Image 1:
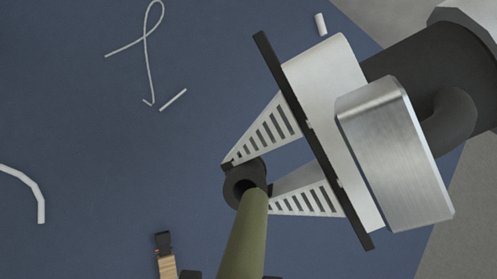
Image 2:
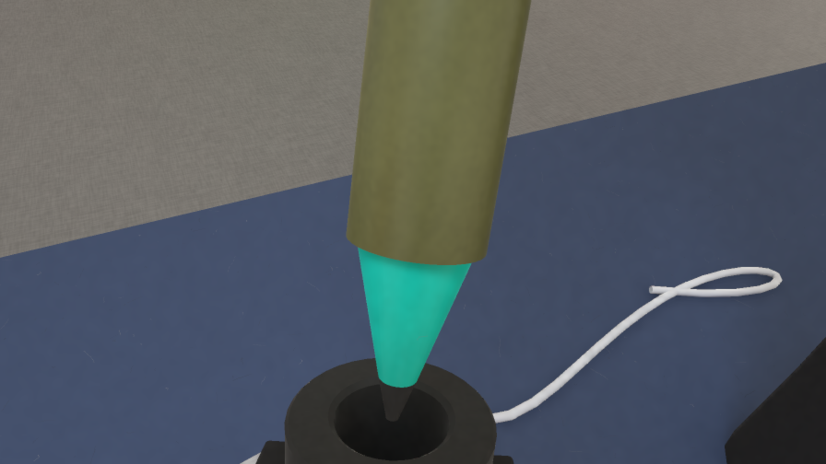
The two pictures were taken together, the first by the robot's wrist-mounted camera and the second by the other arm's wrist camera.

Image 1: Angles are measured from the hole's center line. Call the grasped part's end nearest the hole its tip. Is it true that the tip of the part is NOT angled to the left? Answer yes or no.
yes

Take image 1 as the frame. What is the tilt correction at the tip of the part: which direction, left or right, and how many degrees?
Left, 5°

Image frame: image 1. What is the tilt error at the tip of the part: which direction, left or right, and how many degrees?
Right, 5°

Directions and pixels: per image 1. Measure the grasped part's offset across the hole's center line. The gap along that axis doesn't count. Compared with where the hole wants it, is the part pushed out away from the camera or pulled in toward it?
Pulled in

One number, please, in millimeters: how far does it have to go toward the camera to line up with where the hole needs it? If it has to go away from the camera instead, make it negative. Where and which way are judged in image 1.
-3.3 mm

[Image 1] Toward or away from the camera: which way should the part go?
Away from the camera

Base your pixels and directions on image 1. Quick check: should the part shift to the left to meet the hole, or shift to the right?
It should shift to the left.

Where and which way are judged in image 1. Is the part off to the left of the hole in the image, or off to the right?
It's off to the right.
